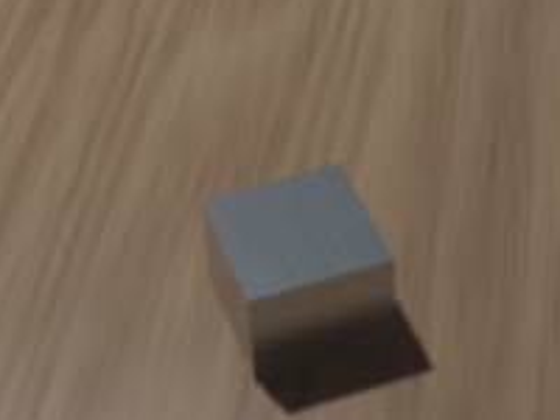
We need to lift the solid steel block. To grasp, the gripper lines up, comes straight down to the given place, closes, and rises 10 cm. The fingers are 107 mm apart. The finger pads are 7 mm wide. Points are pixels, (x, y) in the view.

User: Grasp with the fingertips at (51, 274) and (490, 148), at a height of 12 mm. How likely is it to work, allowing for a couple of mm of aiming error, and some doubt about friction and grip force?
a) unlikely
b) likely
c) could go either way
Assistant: c
